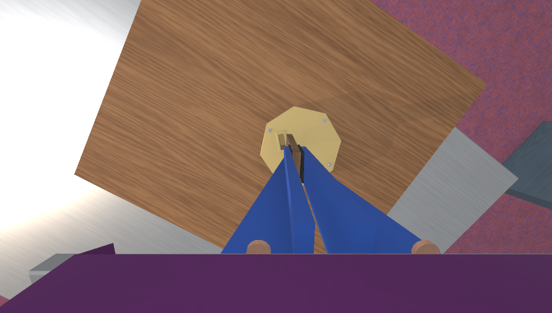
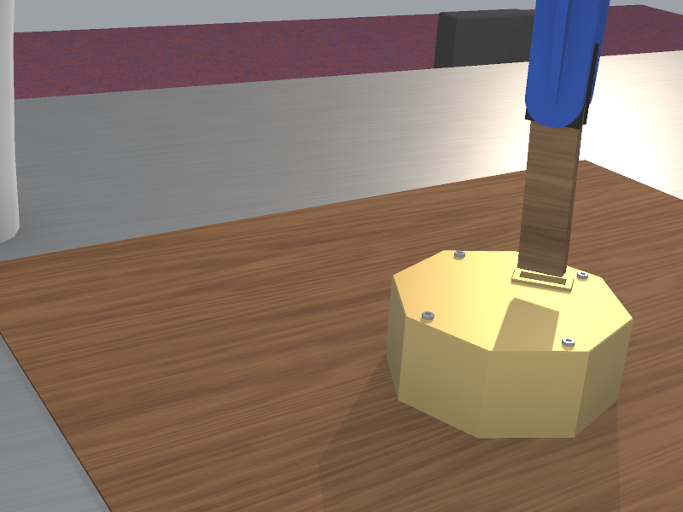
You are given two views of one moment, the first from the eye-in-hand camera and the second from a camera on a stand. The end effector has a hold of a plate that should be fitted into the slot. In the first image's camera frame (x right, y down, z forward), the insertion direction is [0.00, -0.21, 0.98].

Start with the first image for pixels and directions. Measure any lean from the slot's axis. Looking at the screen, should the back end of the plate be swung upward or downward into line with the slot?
upward
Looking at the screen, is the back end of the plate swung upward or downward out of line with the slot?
downward
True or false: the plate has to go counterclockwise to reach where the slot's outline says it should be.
True.
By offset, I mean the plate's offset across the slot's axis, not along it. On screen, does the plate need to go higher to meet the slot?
No
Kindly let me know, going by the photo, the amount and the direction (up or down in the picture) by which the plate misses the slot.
Up, 0.7 mm
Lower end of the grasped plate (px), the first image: (288, 142)
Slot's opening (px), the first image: (282, 141)
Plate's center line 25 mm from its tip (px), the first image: (290, 146)
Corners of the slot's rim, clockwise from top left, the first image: (278, 134), (283, 133), (286, 149), (280, 150)
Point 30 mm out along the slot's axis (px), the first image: (282, 146)
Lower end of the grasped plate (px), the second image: (541, 270)
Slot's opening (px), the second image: (542, 278)
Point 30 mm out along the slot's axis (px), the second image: (552, 212)
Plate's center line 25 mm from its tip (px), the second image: (547, 214)
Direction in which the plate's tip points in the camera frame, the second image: [-0.01, 0.92, 0.40]
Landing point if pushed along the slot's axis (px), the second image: (539, 284)
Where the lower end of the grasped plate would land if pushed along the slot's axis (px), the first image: (288, 141)
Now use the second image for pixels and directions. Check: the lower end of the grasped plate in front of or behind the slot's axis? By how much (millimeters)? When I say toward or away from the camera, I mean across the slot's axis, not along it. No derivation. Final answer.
7.6 mm in front
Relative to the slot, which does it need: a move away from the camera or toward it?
away
